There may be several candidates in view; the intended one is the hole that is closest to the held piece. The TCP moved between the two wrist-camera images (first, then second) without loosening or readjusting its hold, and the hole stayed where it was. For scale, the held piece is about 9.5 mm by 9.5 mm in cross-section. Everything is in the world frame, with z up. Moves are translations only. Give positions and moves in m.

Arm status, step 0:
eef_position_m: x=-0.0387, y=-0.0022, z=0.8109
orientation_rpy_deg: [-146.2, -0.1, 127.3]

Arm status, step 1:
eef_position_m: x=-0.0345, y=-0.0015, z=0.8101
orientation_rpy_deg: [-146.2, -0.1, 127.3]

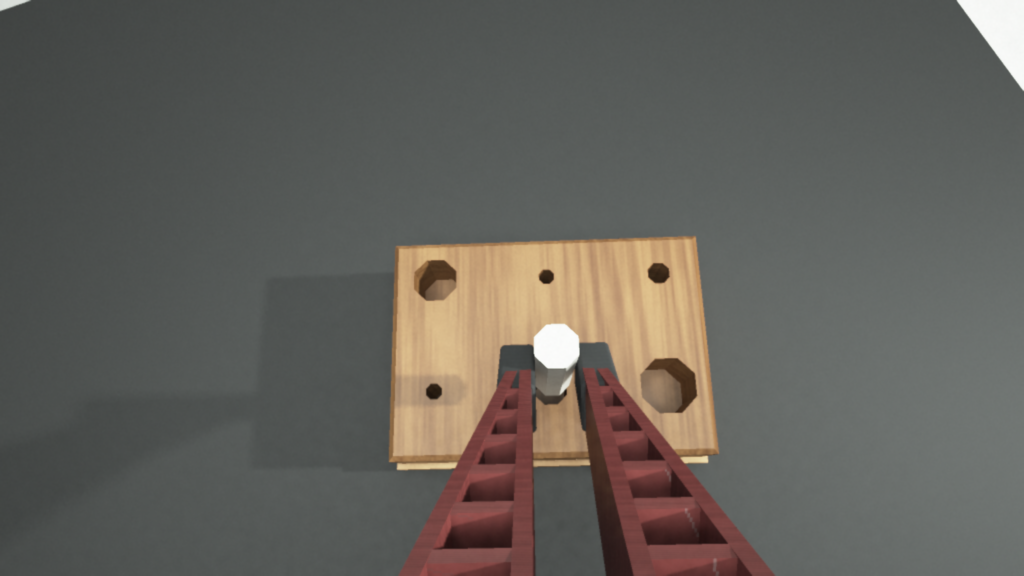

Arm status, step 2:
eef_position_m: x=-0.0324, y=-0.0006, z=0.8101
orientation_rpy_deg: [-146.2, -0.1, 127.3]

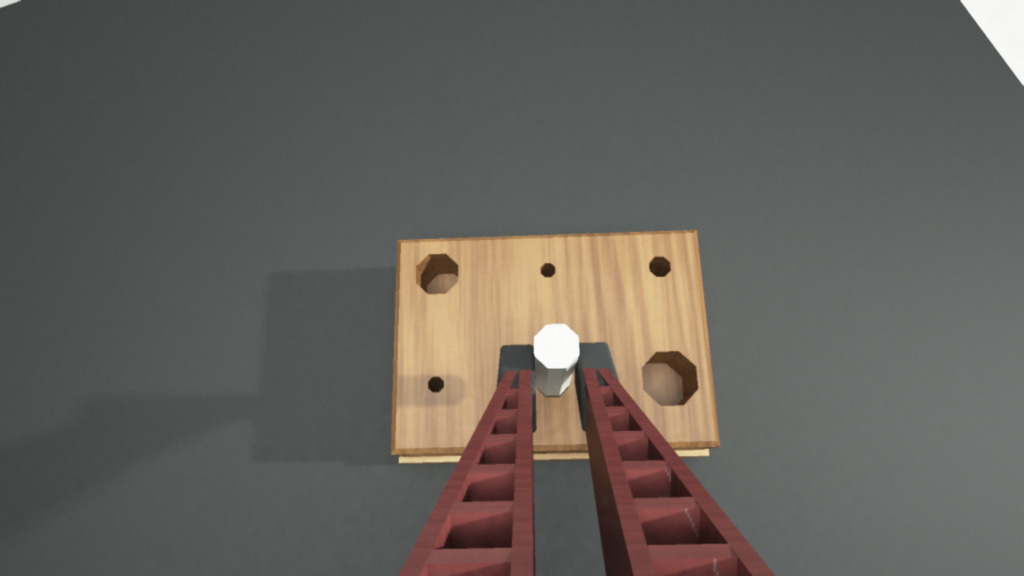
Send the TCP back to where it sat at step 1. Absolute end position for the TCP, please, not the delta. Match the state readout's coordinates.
x=-0.0345, y=-0.0015, z=0.8101

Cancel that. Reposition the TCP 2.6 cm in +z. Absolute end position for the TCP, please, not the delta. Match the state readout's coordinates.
x=-0.0324, y=-0.0006, z=0.8361
